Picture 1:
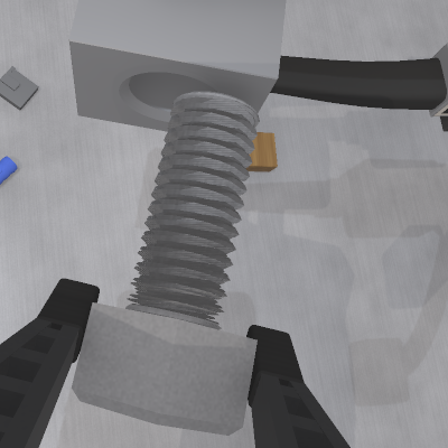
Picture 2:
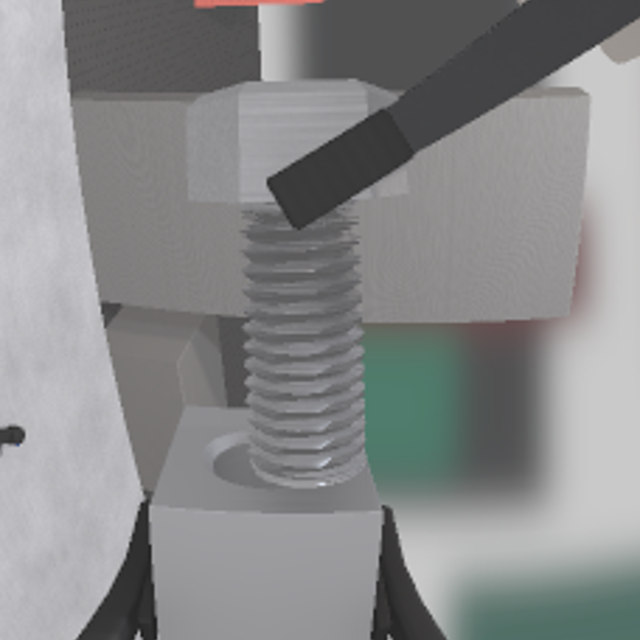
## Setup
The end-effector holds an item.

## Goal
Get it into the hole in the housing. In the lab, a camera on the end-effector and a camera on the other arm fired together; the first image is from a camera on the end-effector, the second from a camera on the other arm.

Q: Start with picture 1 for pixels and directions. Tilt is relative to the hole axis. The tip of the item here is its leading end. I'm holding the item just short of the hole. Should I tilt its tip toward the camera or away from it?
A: Away from the camera.
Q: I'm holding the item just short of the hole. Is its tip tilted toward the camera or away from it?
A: Toward the camera.
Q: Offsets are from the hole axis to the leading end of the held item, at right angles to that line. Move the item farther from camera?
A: Yes
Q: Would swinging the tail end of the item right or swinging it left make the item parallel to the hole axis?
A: right
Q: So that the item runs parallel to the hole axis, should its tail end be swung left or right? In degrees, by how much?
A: right, 3°
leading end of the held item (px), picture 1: [216, 110]
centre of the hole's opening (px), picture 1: [171, 99]
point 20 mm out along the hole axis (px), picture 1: [157, 179]
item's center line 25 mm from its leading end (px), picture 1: [193, 217]
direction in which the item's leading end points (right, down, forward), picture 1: [0.22, -0.94, 0.28]
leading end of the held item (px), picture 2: [307, 464]
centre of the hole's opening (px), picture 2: [269, 456]
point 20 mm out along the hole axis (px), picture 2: [271, 361]
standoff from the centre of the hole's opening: 4 mm
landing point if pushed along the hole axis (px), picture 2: [307, 482]
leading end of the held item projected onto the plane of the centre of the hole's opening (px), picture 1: [218, 95]
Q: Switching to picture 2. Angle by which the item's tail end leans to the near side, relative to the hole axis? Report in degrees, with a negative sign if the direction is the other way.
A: -3
